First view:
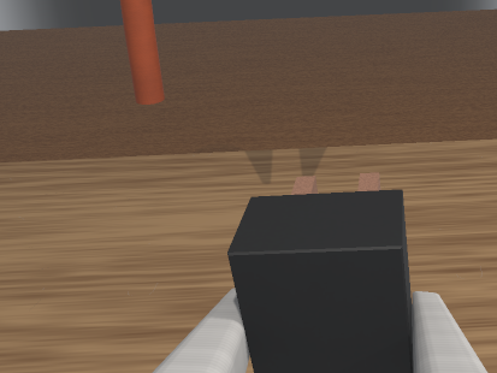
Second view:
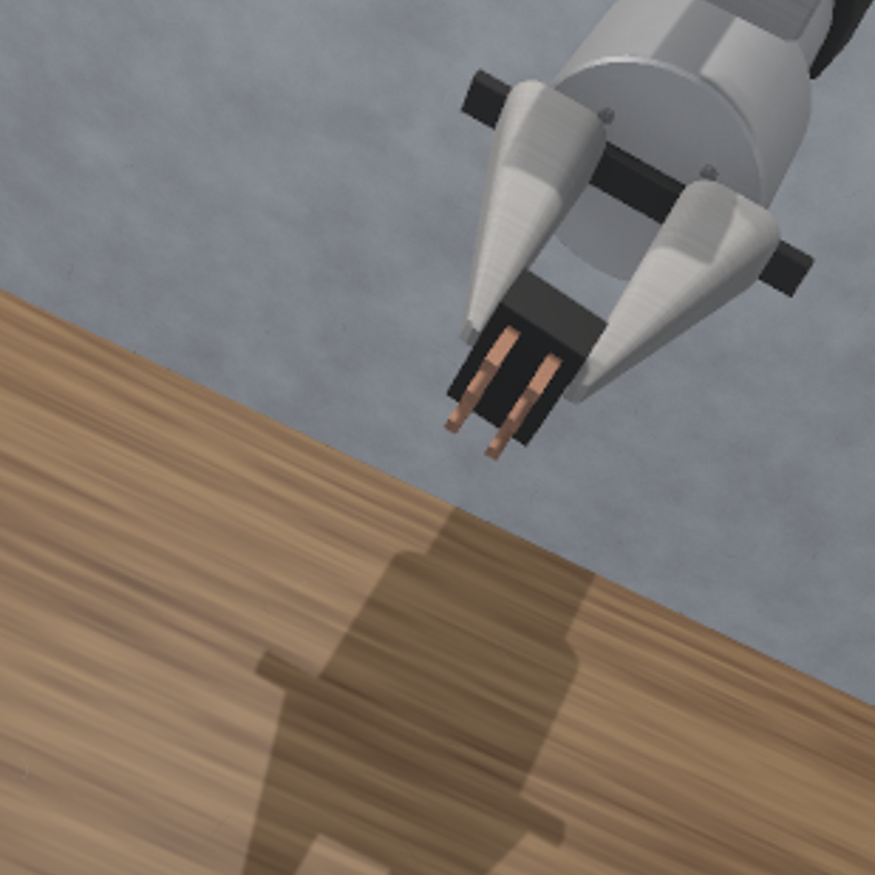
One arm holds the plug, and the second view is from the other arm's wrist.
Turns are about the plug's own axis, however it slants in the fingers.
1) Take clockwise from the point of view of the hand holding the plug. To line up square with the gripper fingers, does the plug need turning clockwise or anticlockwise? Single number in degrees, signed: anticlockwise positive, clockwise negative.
-5
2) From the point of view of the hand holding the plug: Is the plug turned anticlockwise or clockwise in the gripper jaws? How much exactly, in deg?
5° anticlockwise
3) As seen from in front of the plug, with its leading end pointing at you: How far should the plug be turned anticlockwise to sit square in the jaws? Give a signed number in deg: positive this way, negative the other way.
5
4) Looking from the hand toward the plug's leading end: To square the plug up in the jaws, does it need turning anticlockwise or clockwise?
clockwise
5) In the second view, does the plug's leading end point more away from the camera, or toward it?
toward
